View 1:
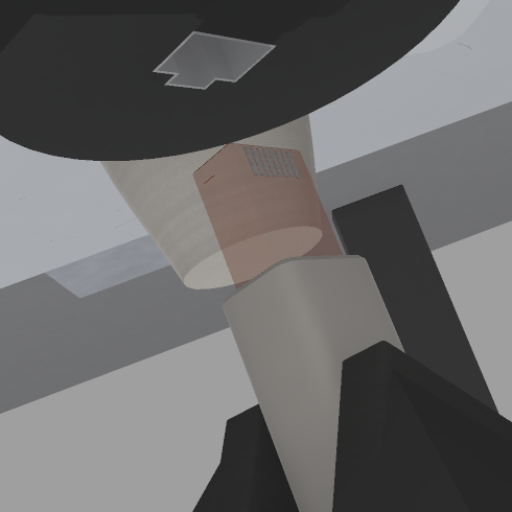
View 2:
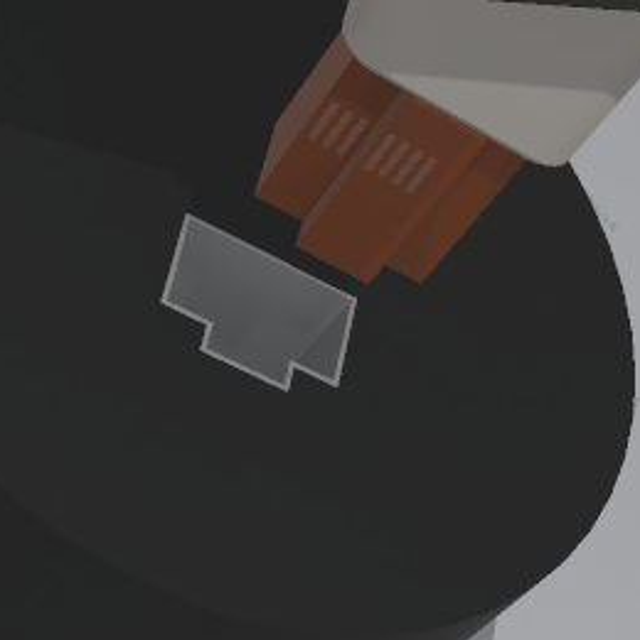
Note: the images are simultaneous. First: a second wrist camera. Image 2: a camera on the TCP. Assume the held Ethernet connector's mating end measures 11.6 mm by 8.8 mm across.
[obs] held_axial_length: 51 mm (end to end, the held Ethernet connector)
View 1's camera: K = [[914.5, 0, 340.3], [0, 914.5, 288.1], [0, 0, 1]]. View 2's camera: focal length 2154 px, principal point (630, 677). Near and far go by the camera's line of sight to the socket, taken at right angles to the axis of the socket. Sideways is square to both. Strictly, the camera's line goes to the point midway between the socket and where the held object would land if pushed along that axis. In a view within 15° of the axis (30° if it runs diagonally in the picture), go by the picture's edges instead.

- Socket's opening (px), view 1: (215, 58)
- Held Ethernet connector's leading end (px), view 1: (246, 160)
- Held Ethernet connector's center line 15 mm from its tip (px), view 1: (293, 277)
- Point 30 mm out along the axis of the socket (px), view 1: (306, 292)
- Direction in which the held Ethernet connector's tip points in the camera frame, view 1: [-0.37, -0.90, 0.24]
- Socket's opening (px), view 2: (262, 300)
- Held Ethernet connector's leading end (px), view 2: (346, 205)
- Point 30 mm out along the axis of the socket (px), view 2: (490, 28)
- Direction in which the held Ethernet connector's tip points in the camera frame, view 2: [-0.55, 0.43, 0.72]
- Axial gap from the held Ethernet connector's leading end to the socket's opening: 0.0130 m
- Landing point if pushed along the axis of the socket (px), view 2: (257, 312)
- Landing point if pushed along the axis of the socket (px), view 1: (209, 63)

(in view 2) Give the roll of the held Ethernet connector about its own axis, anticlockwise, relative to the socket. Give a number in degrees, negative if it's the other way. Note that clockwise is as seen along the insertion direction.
-2

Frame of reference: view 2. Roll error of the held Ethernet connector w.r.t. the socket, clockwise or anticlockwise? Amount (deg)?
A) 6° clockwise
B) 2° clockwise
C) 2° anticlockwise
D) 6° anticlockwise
B

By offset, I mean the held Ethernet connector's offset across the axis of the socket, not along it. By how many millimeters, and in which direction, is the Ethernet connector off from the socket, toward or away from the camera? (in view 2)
1.1 mm toward the camera

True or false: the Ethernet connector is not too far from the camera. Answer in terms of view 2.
True

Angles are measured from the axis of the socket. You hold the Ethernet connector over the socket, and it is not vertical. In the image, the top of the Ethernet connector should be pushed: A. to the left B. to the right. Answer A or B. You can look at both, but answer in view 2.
B

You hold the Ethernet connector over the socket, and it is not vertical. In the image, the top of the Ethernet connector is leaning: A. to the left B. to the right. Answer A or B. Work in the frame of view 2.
A

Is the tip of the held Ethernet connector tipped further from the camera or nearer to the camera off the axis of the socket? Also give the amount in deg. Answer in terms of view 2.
1° nearer

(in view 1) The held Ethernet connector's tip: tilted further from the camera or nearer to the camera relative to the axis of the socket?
Further

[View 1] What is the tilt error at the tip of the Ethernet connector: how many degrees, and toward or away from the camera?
2° away from the camera
